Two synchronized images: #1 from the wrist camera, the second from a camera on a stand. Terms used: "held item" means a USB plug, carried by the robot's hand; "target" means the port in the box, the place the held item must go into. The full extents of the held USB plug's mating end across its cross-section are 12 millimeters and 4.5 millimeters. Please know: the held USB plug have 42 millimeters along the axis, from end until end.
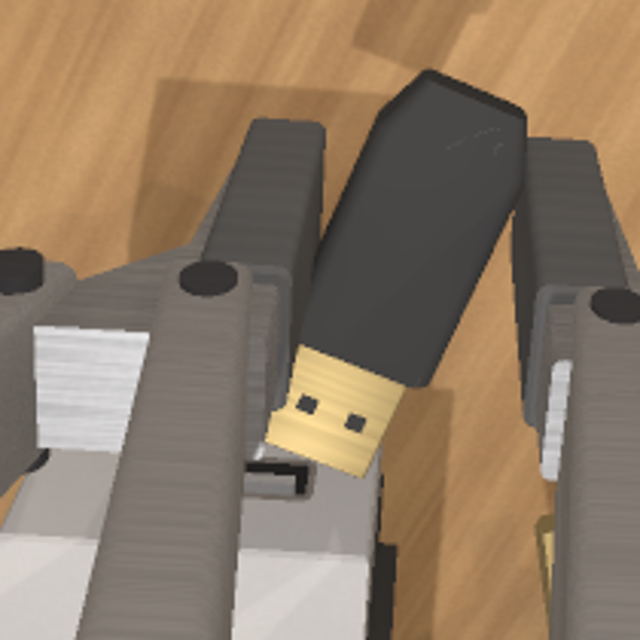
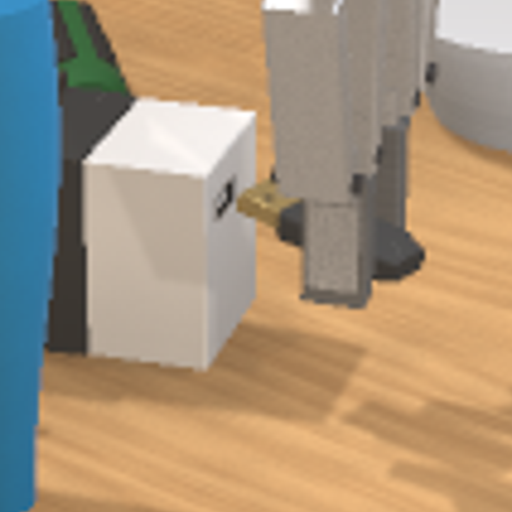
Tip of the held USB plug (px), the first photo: (311, 448)
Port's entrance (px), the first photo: (251, 477)
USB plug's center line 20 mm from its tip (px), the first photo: (388, 283)
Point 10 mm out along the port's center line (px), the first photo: (253, 400)
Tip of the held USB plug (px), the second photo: (253, 193)
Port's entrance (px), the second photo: (224, 198)
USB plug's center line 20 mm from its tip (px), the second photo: (327, 227)
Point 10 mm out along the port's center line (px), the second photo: (268, 204)
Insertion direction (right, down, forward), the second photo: [-0.97, -0.13, 0.19]
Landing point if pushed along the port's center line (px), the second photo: (215, 188)
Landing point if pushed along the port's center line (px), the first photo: (308, 515)
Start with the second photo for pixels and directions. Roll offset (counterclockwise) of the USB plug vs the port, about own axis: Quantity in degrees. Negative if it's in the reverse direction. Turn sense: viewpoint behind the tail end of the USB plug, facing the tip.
0.1
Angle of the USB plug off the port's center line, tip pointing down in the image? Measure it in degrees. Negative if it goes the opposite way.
-15.6
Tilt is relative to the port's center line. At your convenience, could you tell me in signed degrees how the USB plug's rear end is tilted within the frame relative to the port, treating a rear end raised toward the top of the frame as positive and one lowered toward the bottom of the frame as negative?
-15.6°
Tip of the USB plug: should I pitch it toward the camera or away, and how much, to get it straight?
Toward, 14.9°
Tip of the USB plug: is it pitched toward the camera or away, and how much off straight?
Away, 14.9°
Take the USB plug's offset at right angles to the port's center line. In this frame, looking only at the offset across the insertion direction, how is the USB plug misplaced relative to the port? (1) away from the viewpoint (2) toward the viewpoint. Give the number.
2
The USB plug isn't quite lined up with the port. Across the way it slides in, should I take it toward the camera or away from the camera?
away
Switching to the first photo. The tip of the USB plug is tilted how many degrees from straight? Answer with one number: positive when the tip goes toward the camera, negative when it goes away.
+6.2°
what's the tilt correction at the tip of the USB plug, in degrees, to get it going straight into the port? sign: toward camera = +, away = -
-6.2°
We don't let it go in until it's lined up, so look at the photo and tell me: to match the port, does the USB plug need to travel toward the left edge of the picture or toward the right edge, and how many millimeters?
Toward the left edge, 6 mm
